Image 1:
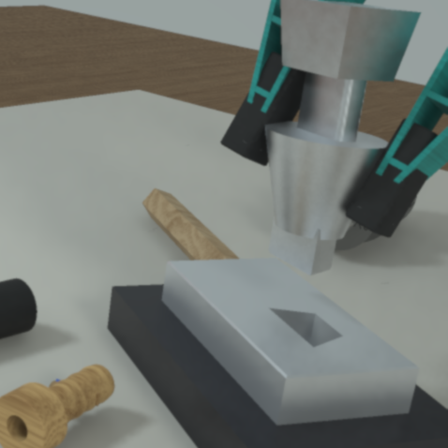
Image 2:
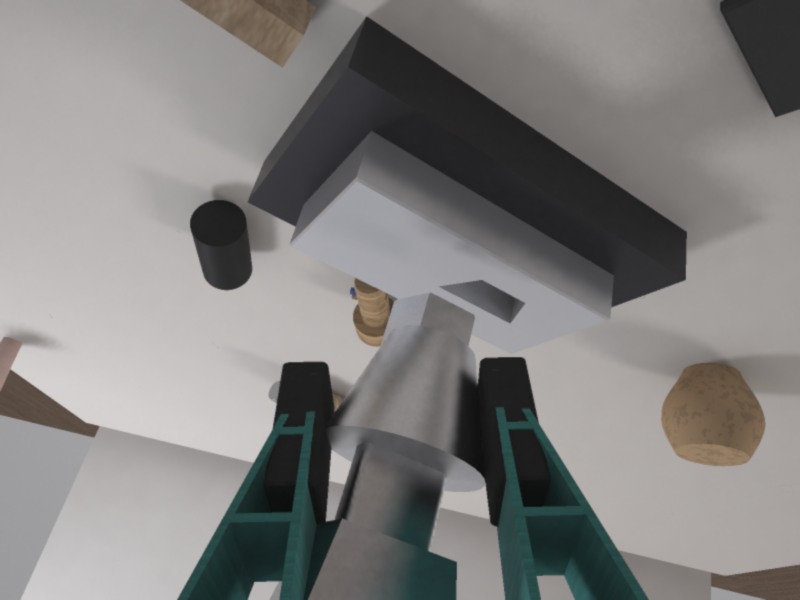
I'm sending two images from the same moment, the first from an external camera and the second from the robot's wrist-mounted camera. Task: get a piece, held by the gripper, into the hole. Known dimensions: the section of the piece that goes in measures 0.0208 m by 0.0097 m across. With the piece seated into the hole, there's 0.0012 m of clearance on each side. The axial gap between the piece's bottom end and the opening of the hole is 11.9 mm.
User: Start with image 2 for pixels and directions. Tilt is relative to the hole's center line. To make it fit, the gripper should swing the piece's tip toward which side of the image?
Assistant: Left
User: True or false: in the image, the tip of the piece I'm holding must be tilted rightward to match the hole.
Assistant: False
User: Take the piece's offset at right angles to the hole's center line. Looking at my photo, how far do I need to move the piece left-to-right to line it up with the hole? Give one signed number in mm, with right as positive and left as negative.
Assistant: +10.6 mm
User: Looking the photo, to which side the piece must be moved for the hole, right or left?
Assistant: Right
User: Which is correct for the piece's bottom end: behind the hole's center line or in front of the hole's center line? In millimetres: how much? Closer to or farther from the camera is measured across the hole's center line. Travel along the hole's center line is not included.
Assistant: in front, 11.7 mm
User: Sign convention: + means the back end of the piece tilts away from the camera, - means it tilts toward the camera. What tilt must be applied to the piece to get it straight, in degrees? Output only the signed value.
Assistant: +2.8
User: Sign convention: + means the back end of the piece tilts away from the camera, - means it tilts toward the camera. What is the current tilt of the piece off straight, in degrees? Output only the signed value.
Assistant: -2.8
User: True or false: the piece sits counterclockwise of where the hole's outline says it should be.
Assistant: True.
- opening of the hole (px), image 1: [309, 325]
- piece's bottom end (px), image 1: [303, 263]
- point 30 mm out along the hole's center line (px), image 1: [330, 221]
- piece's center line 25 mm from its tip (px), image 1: [318, 177]
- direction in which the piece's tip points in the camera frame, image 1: [-0.10, 0.95, 0.29]
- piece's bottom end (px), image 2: [442, 310]
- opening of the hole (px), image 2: [489, 298]
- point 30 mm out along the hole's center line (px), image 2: [469, 408]
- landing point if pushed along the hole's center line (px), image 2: [451, 267]
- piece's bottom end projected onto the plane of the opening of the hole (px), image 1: [295, 301]
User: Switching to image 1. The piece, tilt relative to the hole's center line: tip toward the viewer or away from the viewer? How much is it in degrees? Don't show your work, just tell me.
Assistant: toward, 3.4 deg
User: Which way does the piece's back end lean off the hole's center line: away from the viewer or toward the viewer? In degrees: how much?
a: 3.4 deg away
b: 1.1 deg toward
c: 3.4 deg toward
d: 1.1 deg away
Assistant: a
